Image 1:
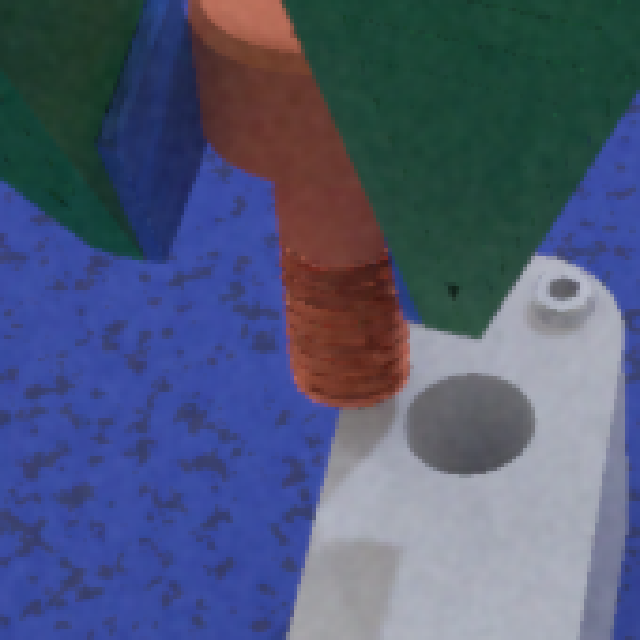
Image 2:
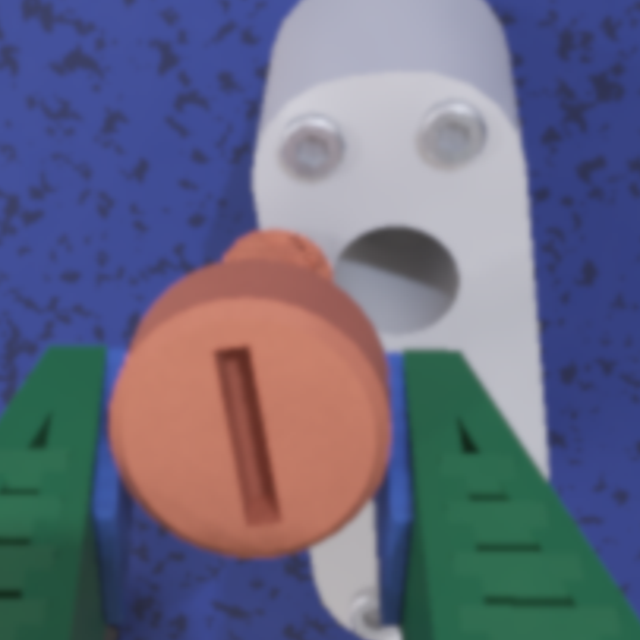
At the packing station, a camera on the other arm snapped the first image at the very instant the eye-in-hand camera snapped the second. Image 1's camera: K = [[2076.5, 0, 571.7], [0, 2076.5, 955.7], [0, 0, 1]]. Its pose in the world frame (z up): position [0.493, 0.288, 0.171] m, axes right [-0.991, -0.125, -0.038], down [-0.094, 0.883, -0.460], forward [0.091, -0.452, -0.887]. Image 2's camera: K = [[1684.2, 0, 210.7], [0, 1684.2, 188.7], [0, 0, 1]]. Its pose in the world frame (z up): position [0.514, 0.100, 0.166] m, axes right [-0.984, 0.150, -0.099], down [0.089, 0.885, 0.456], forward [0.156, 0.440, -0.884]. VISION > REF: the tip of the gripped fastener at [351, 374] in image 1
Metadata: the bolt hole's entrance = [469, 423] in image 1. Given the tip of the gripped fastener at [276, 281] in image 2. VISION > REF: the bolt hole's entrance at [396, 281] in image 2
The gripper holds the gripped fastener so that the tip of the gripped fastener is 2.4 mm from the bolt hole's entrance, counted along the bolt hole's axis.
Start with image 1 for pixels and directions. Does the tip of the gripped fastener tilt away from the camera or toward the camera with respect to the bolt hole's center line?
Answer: Toward
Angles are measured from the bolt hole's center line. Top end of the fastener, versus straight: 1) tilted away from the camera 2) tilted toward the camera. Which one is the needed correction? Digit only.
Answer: 2
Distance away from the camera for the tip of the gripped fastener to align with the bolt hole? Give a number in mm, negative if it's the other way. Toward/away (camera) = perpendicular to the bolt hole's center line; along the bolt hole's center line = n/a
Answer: -4.9
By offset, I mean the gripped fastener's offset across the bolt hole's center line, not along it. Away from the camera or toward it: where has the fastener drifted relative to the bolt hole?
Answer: Away from it
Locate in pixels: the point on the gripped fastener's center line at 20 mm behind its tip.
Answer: [334, 149]
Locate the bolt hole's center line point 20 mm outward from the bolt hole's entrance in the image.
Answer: [447, 237]
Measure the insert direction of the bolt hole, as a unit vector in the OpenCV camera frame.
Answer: [0.04, 0.46, 0.89]
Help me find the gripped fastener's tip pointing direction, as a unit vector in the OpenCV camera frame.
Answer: [-0.02, 0.62, 0.78]
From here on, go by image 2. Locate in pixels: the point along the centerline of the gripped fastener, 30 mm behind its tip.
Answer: [250, 425]
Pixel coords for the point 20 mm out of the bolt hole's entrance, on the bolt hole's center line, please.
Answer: [395, 414]
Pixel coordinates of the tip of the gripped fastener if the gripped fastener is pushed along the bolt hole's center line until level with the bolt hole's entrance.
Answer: [277, 267]
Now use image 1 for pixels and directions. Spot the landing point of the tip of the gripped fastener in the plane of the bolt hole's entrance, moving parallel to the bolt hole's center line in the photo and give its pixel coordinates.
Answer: [355, 394]
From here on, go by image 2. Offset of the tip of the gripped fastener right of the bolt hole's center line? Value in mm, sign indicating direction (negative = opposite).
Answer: -10.2
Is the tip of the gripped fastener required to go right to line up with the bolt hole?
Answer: Yes
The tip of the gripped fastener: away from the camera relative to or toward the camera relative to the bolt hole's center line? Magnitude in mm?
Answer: Toward, 0.5 mm
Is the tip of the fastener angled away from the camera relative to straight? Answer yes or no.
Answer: yes
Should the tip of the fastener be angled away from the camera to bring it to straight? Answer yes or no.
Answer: no
